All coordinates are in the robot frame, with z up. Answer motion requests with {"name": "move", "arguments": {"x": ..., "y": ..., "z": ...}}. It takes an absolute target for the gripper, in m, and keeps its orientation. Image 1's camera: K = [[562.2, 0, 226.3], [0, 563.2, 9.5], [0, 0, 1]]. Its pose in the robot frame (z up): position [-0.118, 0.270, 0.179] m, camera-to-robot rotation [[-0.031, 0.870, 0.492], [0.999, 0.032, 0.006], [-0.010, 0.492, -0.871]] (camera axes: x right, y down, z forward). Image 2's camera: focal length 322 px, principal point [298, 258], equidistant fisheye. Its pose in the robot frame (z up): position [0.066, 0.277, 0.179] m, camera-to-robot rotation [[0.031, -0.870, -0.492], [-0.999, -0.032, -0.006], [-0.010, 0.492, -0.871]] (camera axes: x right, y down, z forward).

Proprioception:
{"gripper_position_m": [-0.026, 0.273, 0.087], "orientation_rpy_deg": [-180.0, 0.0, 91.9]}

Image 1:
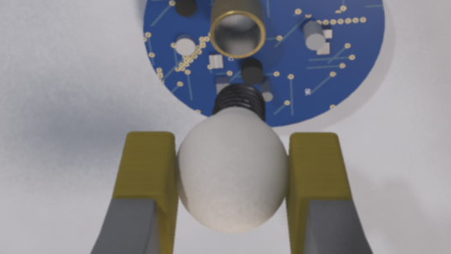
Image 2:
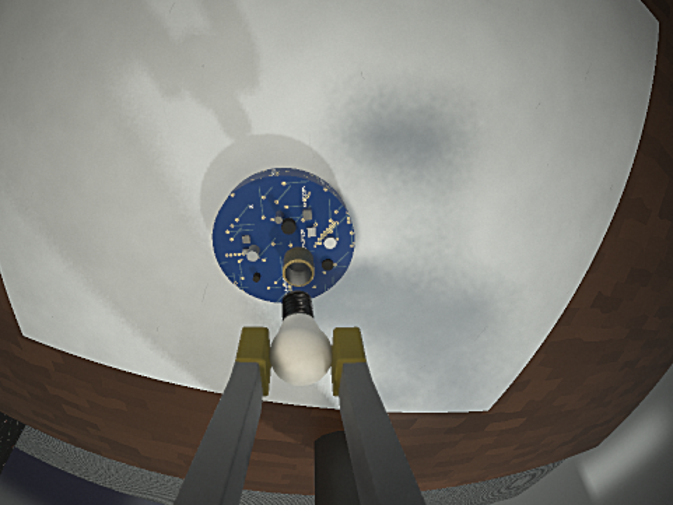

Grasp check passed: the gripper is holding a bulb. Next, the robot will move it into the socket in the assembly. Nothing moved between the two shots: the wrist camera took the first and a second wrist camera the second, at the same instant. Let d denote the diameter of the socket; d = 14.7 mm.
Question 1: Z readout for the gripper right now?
0.087
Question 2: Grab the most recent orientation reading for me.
[-180.0, 0.0, 91.9]
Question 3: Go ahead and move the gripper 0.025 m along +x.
{"name": "move", "arguments": {"x": -0.001, "y": 0.273, "z": 0.087}}
